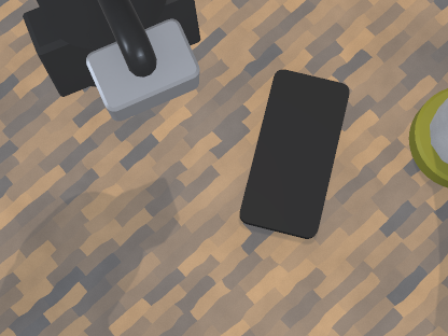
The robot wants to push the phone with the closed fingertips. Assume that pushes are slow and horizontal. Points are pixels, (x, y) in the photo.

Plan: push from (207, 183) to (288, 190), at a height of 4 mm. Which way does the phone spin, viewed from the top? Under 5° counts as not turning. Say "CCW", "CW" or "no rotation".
CCW

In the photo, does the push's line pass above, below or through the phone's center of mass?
Below it

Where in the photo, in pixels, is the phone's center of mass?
(294, 152)

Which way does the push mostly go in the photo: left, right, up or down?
right
